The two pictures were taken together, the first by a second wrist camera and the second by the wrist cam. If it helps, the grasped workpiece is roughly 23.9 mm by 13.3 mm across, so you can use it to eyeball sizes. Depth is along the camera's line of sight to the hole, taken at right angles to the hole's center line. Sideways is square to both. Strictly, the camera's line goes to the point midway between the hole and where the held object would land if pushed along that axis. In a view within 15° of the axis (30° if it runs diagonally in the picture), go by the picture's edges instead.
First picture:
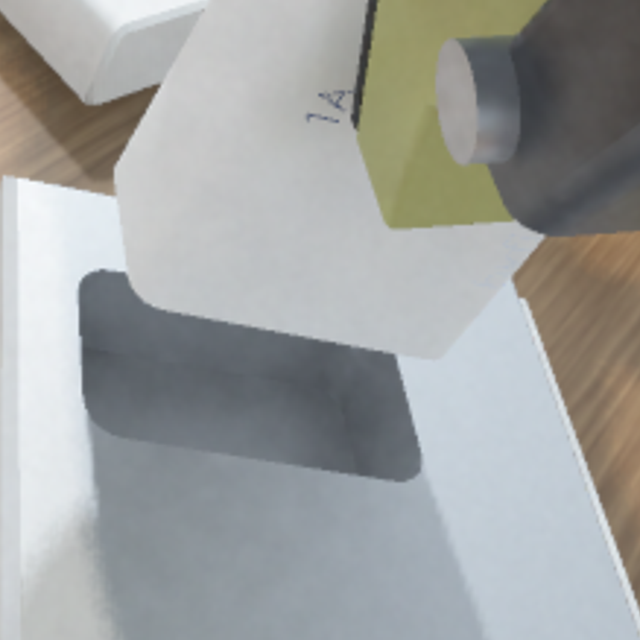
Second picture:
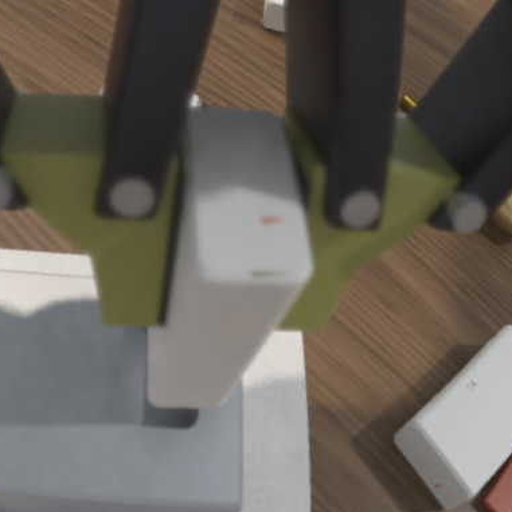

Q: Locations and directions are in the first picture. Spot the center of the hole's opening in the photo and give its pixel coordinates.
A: (247, 371)
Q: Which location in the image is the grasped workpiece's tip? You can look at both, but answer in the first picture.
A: (274, 264)
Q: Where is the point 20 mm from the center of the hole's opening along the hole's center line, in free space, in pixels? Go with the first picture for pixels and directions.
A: (365, 179)
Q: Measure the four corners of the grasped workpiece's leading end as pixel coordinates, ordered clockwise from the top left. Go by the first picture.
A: (117, 171), (392, 230), (436, 360), (136, 303)
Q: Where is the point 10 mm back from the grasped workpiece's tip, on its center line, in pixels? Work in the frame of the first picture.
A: (342, 167)
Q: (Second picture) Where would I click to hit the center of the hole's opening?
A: (161, 362)
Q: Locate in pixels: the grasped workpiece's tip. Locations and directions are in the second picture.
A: (185, 342)
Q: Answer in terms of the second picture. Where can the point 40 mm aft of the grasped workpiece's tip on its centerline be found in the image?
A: (234, 211)
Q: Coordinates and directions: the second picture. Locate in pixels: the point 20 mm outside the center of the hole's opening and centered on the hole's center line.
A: (176, 308)
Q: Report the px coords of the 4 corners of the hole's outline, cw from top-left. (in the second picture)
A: (126, 300), (199, 306), (198, 430), (117, 424)
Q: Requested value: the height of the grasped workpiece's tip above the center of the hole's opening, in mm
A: 8 mm
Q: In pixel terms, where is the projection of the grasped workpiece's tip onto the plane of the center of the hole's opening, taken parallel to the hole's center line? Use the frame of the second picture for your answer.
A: (178, 361)
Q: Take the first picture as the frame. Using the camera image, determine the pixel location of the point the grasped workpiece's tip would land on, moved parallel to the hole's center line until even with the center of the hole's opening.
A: (234, 333)
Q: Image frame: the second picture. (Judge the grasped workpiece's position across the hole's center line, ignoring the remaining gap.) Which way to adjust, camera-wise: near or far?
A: Near.
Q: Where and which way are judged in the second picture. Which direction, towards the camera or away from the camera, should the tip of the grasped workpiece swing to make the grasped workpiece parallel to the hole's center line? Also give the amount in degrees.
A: Towards, 3.8 degrees
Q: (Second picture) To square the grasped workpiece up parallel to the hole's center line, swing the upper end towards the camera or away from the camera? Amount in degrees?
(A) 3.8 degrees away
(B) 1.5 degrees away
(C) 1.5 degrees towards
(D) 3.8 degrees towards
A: A
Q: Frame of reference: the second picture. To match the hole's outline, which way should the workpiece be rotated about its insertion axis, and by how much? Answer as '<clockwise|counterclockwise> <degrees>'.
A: clockwise 2.8
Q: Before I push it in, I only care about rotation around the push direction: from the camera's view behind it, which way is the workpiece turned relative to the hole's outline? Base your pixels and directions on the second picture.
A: Counterclockwise
